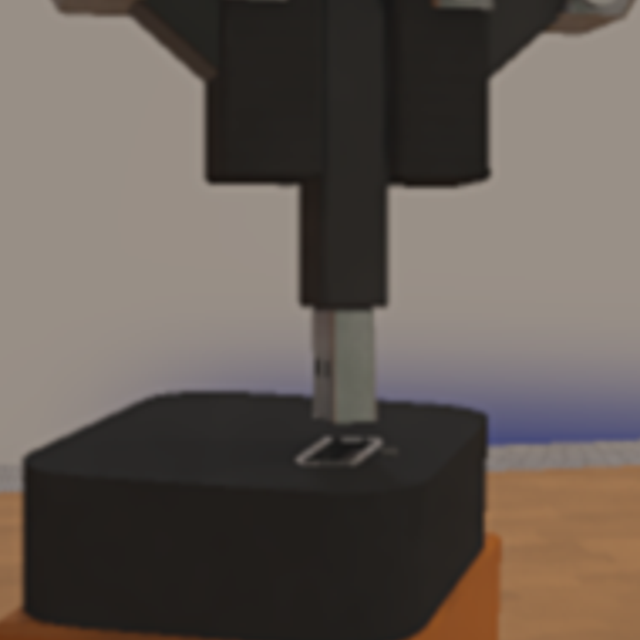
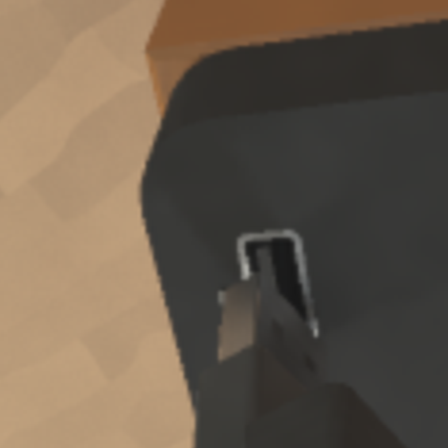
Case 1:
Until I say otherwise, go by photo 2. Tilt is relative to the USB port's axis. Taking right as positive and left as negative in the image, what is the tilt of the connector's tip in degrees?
-5°
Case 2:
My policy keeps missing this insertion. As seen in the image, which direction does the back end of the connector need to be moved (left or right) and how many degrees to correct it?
Left, 5 degrees
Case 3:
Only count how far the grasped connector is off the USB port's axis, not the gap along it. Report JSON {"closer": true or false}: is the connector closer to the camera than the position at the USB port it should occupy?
{"closer": false}
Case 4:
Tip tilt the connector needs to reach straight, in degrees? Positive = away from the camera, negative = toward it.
+5°
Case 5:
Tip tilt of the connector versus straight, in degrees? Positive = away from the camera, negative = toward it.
-5°
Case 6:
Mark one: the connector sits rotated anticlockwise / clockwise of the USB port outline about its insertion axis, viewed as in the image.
anticlockwise
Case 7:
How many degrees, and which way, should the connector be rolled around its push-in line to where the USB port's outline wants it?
26° clockwise.
